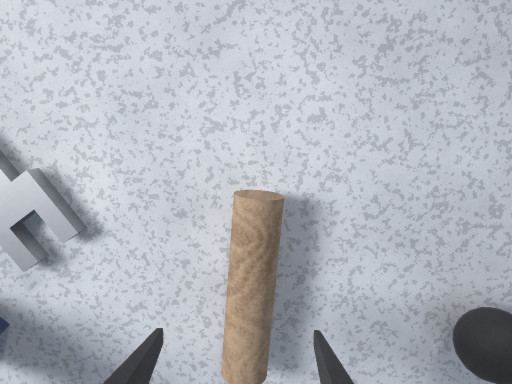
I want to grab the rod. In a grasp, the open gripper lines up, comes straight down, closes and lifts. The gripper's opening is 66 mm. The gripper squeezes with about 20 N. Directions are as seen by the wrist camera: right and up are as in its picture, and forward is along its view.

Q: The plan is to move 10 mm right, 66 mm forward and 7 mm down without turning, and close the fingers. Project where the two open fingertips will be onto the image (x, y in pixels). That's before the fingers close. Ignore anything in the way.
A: (206, 303) and (312, 305)

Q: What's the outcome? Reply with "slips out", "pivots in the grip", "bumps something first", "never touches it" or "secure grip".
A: secure grip

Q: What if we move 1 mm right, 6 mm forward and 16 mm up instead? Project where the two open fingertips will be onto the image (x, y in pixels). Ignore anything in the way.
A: (168, 293) and (313, 295)

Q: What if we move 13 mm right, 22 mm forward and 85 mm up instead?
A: (200, 148) and (332, 149)

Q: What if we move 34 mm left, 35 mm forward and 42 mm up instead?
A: (117, 230) and (239, 231)

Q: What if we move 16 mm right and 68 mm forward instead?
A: (216, 291) and (321, 293)

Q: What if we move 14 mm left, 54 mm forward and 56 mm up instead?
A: (163, 202) and (274, 203)

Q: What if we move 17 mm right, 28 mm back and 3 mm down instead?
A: (189, 374) and (372, 377)
